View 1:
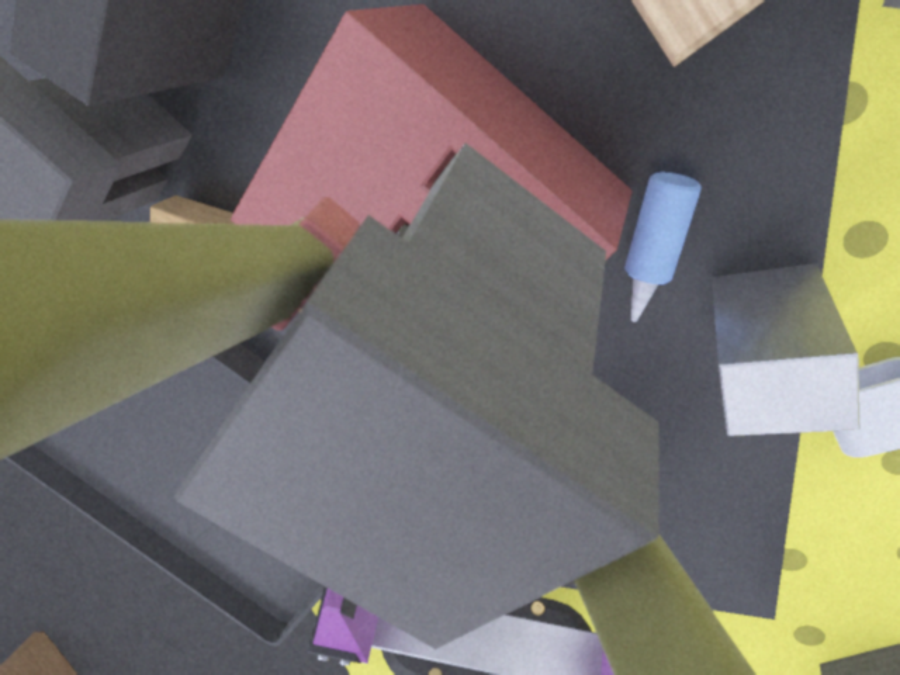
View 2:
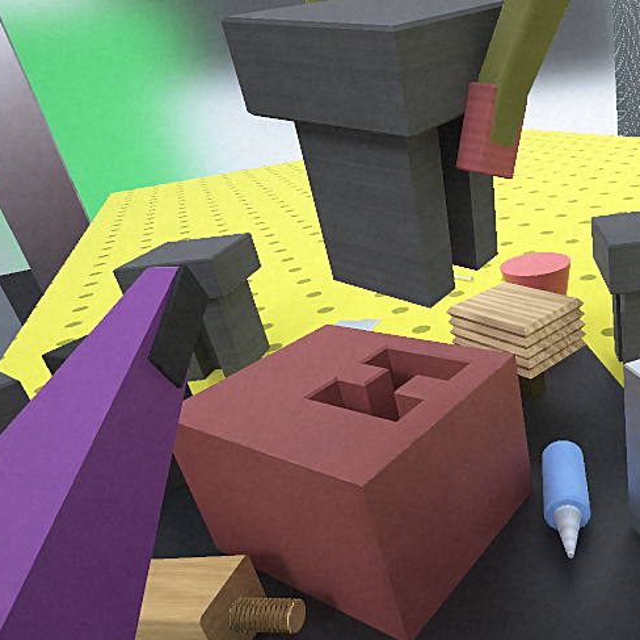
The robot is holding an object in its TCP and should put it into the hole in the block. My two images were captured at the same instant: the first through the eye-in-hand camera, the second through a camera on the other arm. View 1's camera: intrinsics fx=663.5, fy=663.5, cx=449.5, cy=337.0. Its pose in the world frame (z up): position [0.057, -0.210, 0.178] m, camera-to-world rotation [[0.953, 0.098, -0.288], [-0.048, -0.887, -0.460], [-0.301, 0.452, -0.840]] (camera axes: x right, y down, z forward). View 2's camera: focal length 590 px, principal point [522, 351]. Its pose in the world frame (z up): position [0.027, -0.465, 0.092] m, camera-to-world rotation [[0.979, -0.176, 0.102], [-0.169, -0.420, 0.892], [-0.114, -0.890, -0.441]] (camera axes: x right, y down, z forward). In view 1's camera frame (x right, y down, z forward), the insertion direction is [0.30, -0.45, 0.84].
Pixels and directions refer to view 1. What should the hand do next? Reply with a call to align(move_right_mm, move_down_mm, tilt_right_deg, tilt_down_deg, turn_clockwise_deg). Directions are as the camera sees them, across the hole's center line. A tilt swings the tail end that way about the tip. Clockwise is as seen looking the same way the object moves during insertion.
align(-15.8, 11.9, -3, -10, 0)
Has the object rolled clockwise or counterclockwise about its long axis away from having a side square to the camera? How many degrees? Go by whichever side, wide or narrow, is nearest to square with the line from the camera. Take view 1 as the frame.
18 degrees clockwise
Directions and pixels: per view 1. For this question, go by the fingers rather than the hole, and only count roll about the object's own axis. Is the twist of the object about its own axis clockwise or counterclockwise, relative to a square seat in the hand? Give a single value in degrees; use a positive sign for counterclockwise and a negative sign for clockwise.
6
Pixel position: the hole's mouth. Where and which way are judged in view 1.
[463, 246]
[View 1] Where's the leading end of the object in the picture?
[485, 255]
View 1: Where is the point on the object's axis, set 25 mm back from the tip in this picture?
[462, 316]
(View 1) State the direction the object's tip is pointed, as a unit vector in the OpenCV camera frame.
[0.24, -0.61, 0.76]
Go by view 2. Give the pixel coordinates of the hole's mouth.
[390, 378]
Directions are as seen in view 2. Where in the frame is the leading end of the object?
[418, 266]
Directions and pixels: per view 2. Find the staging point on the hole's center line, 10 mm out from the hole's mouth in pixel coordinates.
[384, 352]
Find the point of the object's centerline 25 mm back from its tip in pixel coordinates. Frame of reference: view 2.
[407, 196]
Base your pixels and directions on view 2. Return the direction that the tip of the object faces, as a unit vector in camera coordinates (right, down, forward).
[0.03, 0.81, 0.59]
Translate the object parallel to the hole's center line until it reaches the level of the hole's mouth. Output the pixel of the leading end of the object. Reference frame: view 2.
[436, 356]
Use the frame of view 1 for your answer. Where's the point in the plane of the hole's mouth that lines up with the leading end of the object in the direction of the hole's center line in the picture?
[516, 213]
